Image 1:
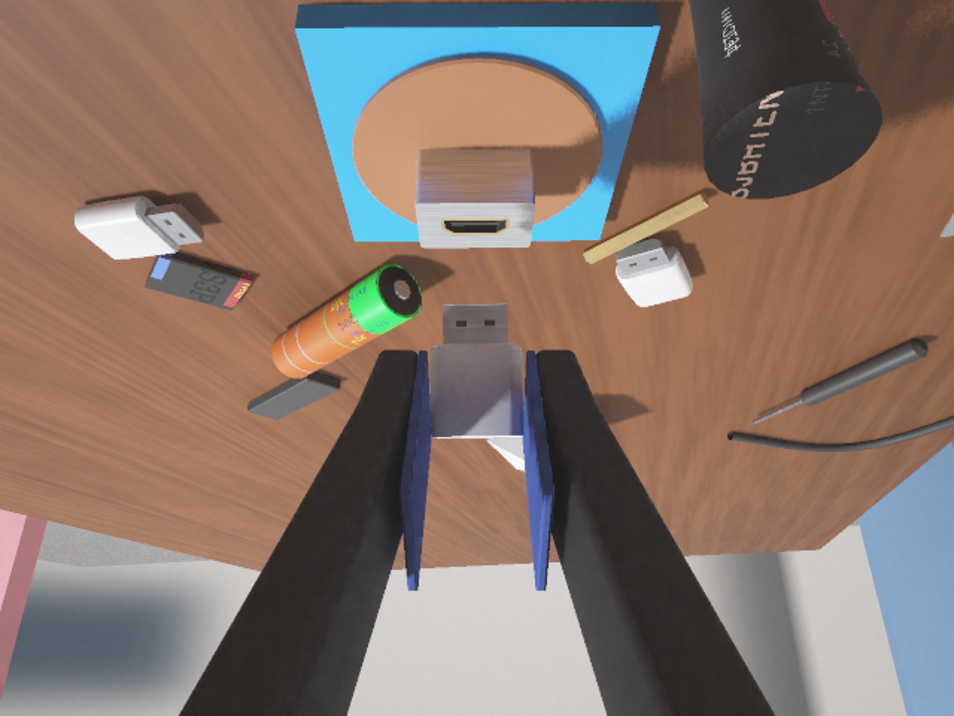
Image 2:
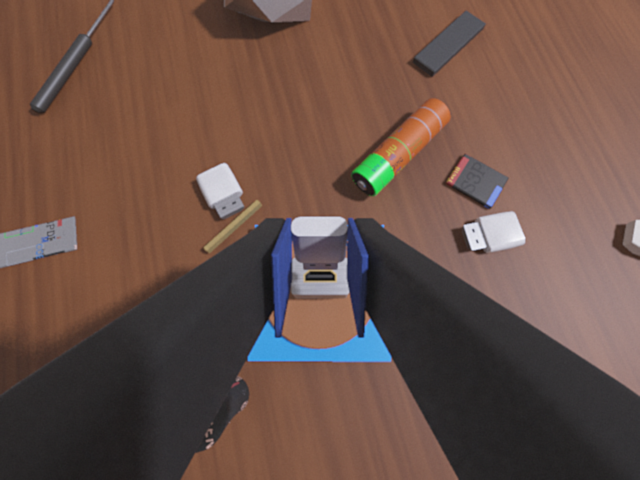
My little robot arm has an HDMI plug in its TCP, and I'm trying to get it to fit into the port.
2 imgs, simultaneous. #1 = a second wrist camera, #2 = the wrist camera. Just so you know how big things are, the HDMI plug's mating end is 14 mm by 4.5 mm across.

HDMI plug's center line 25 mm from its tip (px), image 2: (319, 231)
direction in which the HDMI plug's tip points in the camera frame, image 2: [0.02, 0.54, 0.84]
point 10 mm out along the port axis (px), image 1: (475, 263)
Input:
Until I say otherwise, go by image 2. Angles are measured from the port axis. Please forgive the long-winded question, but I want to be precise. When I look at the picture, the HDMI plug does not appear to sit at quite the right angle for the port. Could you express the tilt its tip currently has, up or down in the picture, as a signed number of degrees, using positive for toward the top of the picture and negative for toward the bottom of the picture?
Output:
-16.3°
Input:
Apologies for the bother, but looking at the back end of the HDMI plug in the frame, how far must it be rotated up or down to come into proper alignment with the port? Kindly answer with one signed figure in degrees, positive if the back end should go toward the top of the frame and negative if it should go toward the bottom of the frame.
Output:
-16.3°
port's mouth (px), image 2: (320, 275)
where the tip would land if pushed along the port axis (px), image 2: (320, 274)
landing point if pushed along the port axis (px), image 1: (474, 228)
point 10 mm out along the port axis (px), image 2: (320, 272)
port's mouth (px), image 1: (475, 226)
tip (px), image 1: (475, 306)
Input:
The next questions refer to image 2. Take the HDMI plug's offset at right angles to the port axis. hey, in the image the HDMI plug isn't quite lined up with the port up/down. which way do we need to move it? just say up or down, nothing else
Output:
down
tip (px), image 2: (320, 265)
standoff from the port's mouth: 21 mm
